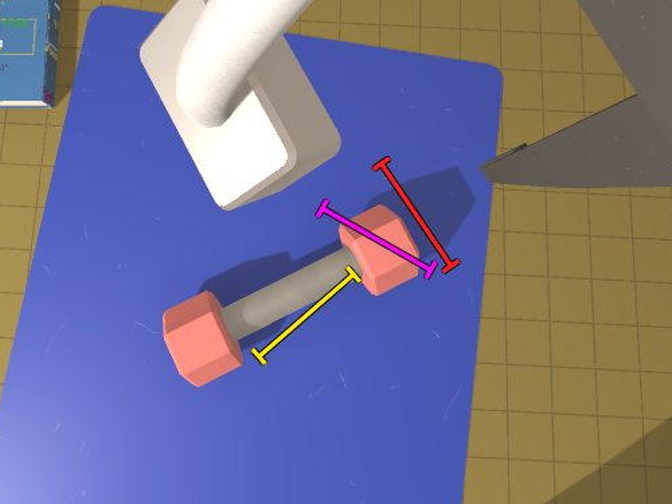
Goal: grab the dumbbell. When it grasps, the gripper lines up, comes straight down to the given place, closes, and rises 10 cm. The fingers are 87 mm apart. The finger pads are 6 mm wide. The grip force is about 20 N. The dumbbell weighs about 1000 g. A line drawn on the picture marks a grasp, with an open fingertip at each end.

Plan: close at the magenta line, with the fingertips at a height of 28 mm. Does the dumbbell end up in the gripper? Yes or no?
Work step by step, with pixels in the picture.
Open fingertips: (322, 208) and (430, 269)
Way in: clear.
The fingers overlap it by 21 mm from their tips.
They meet a corner or a slope.
That's too steep for friction to hold.
Answer: No
